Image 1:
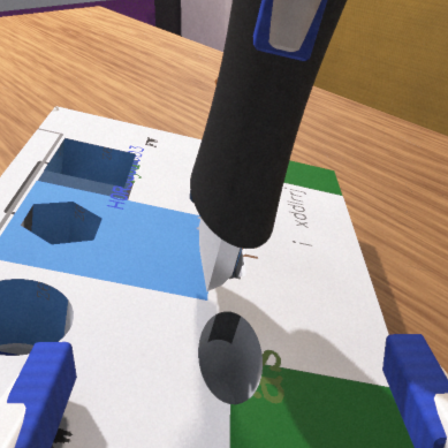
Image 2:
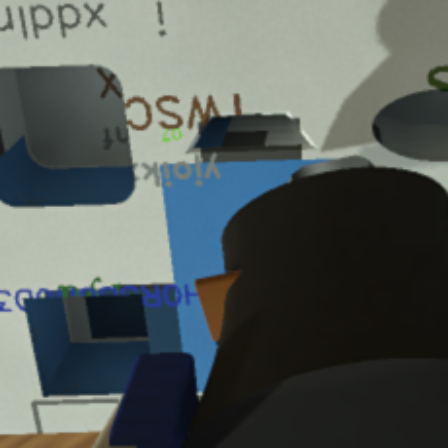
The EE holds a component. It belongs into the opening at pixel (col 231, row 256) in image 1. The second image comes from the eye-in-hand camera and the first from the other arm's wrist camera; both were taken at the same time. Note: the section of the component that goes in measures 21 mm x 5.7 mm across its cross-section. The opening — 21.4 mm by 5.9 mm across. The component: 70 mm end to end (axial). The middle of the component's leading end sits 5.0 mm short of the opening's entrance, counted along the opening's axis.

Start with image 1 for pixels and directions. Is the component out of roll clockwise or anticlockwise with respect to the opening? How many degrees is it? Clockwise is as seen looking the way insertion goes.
Anticlockwise, 10°
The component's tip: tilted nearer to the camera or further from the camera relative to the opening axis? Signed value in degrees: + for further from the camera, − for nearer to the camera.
2
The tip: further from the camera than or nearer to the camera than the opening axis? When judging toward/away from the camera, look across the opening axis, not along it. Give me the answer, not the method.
Nearer
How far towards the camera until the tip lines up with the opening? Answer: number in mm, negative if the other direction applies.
-15.2
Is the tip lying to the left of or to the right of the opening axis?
Left
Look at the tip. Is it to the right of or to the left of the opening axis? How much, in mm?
Left, 3.8 mm
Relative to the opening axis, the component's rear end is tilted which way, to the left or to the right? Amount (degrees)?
Left, 1°
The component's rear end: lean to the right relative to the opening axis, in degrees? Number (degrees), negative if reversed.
-1
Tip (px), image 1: (211, 270)
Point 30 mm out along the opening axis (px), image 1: (262, 155)
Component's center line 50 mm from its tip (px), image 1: (266, 66)
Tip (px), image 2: (331, 170)
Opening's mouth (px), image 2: (250, 132)
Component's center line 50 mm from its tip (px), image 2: (343, 329)
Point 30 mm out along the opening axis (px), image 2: (229, 199)
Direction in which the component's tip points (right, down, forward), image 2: [-0.05, -0.39, 0.92]
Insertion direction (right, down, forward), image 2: [-0.01, -0.38, 0.93]
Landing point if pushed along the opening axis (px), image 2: (332, 160)
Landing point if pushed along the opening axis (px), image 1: (207, 286)
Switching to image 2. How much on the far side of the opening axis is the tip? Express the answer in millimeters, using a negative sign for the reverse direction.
2.9
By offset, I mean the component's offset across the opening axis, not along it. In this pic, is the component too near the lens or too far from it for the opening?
Too far
